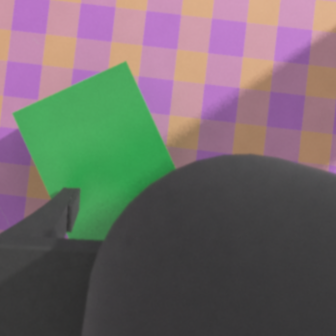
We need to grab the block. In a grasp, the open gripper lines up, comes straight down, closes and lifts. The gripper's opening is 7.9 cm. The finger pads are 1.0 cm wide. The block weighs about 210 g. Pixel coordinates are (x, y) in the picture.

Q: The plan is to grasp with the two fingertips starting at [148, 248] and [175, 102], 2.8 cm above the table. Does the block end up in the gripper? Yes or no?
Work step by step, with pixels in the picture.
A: Way in: clear.
The fingers overlap it by 3.7 cm from their tips.
They meet a corner or a slope.
That's too steep for friction to hold.
Answer: No
